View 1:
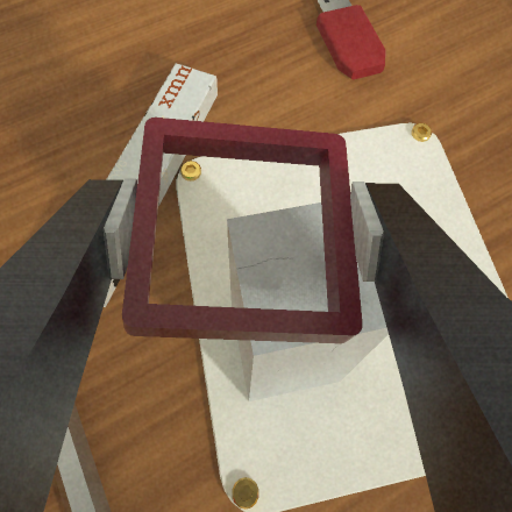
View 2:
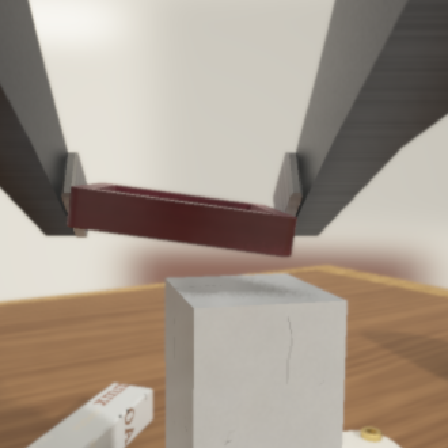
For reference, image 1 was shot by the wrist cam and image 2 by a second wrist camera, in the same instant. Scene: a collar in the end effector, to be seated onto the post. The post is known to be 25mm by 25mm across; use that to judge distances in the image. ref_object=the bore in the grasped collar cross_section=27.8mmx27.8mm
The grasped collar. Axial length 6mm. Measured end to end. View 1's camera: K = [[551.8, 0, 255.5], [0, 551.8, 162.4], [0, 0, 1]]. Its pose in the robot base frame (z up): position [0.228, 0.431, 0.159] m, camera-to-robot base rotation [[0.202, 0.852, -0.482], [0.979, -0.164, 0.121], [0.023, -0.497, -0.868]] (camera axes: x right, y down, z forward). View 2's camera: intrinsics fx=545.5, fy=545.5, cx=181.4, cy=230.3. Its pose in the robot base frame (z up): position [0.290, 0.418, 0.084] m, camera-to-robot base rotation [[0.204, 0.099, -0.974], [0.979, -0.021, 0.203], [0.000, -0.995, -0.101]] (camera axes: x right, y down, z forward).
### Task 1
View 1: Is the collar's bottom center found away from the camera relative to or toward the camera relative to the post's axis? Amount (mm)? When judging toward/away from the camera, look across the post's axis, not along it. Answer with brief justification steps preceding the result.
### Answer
View 1: bottom at [241, 233], post at [308, 269]
View 2: bottom at [179, 230], post at [246, 288]
Let g be the gap along the axis, d the offset away from view 1's camera, and s the offset to the right in view 1
s ≈ -12.2 mm
In view 1 it looks 2.1 mm out along the axis: 0.34 g + 0.93 d + 0.17 s = 2.1
In view 2 it looks 10.0 mm out along the axis: 0.98 g + 0.2 d - 0.01 s = 10.0
Solving: g = 9.9 mm, d = 0.9 mm
So: Away, 0.9 mm
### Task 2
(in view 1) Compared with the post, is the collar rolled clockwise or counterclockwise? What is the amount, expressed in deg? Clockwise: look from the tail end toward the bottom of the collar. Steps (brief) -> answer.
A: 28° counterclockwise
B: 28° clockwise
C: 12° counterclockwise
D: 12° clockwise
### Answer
Across its bottom, its midline runs from [135, 226] to [342, 239]
Matched to the post, that would run from [135, 247] to [338, 220]
So it's rolled about 12° clockwise
So: D
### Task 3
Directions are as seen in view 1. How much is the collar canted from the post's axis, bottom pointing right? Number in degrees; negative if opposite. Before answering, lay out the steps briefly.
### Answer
Bottom at [241, 233]
10 mm back along its center line: [250, 207]
If it were straight, that would be at [241, 207]
The difference has a component of 9.2 px right
At about 6.7 px/mm, that's 9.2 / 6.7 = 1.4 mm
Its tail end leans asin(1.4 / 10) = 8° that way, so its bottom points left
So: -8
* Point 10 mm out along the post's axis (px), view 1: [314, 249]
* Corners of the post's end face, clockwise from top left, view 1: [226, 219], [355, 196], [397, 325], [253, 355]
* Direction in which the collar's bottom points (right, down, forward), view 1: [-0.16, 0.49, 0.86]
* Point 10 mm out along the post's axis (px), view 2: [247, 232]
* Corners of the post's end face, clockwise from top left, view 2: [165, 278], [285, 273], [346, 300], [193, 308]
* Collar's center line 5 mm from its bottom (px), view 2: [183, 203]
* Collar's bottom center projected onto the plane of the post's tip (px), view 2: [179, 285]
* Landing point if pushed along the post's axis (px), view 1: [241, 254]
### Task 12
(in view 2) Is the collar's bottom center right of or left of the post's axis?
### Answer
Left
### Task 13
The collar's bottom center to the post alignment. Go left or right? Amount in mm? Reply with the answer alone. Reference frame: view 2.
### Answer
Right, 12.1 mm
